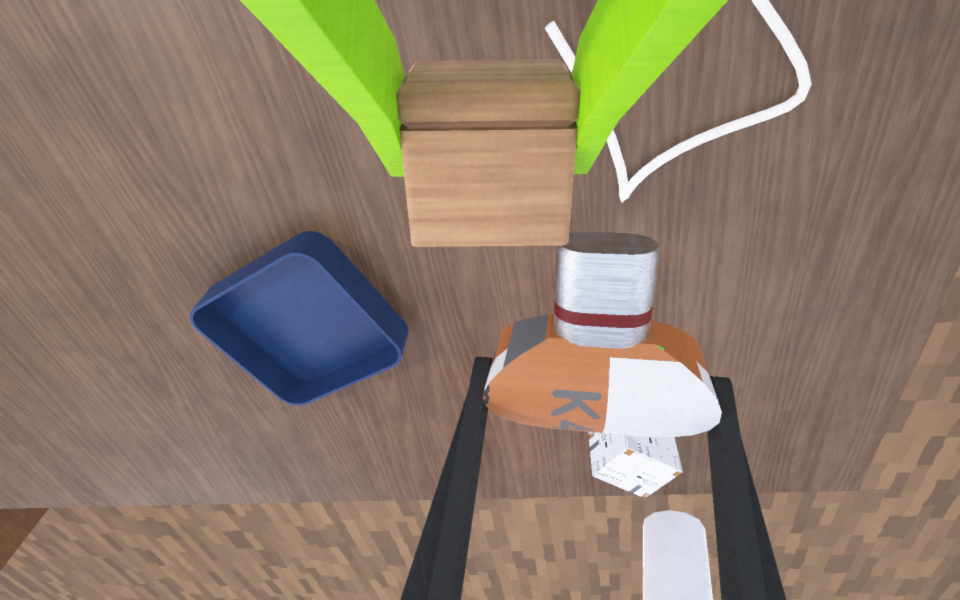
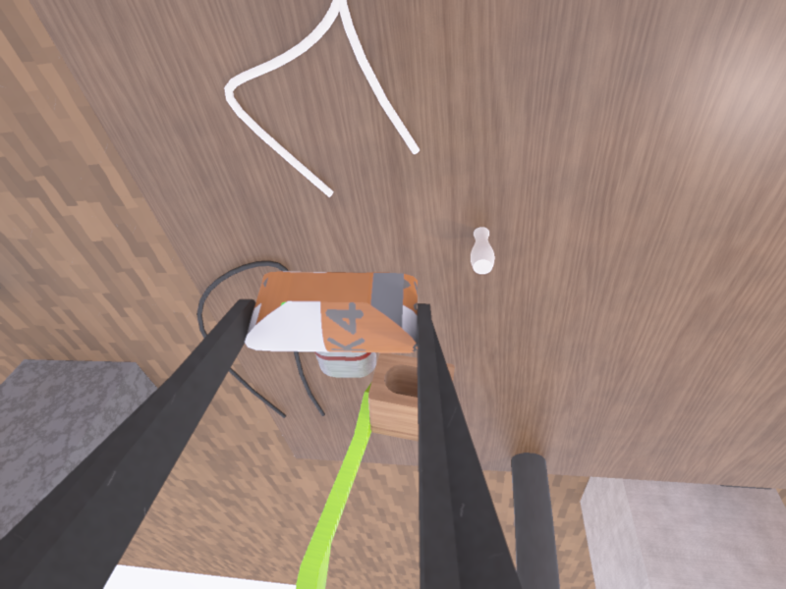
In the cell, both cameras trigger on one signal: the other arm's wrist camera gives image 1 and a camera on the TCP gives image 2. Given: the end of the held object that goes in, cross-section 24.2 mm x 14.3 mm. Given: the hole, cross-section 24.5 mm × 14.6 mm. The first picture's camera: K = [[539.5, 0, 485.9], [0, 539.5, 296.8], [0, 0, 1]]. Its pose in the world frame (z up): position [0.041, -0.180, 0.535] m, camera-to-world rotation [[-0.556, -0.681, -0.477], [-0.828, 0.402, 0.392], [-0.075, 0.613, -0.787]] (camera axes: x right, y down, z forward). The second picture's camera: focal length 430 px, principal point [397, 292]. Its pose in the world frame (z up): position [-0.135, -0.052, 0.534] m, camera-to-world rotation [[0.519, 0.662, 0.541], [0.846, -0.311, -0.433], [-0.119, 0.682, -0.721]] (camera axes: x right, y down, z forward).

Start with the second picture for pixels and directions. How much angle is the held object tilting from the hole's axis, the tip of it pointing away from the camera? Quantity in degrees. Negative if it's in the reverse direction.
6

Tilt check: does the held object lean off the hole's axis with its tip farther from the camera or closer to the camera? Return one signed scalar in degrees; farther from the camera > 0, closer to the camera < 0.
6

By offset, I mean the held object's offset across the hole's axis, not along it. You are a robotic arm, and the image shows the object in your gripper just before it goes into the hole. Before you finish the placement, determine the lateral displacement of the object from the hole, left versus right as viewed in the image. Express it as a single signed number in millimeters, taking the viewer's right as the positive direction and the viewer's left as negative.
-27 mm

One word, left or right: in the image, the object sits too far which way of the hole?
left

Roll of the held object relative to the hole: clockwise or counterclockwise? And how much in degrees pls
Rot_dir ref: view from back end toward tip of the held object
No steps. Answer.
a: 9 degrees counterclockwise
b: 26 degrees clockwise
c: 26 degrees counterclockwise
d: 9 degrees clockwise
a

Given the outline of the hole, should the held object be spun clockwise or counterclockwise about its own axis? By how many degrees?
clockwise, 9 degrees

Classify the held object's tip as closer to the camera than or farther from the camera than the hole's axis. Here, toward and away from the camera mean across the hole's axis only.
farther

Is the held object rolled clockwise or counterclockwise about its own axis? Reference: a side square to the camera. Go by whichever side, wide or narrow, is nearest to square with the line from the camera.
clockwise
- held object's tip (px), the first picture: [607, 242]
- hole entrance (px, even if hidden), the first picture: [489, 221]
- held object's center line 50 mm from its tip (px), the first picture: [594, 409]
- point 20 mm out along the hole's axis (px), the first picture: [490, 292]
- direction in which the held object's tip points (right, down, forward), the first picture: [-0.03, -0.89, -0.46]
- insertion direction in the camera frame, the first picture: [-0.01, -0.83, -0.56]
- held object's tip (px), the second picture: [348, 362]
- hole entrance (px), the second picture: [412, 381]
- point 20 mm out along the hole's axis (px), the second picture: [414, 354]
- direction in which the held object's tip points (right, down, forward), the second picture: [0.02, 0.60, 0.80]
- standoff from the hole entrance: 6 mm
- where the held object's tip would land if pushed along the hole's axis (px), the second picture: [349, 370]
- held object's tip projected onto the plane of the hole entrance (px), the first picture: [610, 220]
